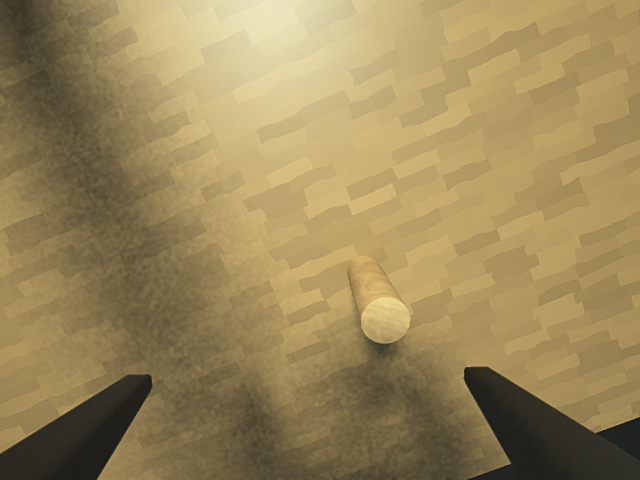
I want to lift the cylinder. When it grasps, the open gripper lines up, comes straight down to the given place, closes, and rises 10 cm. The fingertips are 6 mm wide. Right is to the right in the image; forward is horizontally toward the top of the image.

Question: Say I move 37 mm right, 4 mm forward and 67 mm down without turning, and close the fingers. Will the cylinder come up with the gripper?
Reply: No

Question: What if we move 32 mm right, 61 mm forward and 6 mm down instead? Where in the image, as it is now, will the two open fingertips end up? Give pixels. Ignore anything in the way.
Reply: [254, 175] and [582, 169]

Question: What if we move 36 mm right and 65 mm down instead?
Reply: [287, 302] and [487, 297]

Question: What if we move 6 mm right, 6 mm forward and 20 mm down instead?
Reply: [191, 333] and [460, 327]

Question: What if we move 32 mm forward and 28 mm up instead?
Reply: [81, 321] and [526, 311]
